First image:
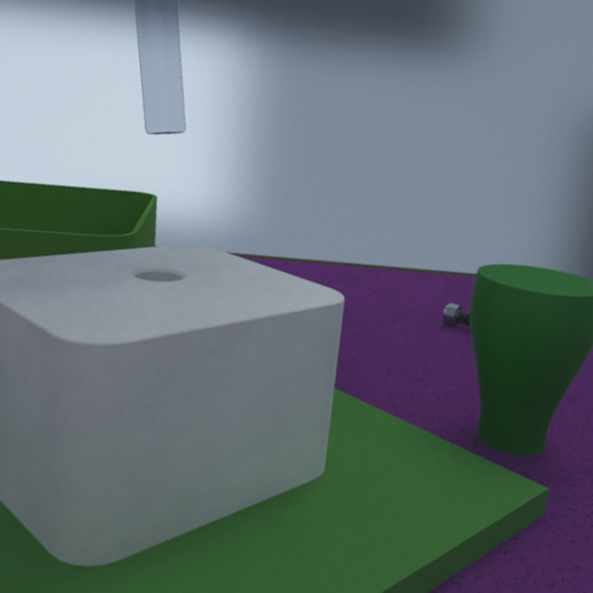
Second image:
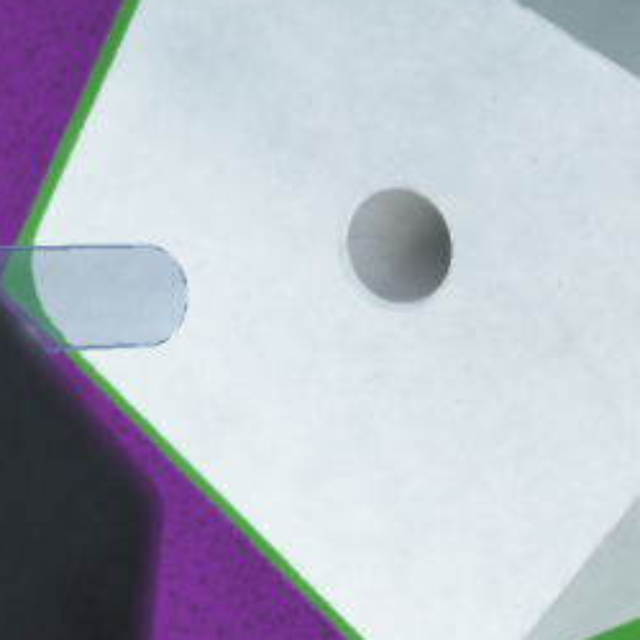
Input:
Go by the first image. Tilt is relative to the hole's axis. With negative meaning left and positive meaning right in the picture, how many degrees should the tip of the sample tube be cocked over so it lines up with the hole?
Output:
-7.2°
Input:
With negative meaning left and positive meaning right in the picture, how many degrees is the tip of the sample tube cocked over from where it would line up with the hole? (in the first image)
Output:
7.2°
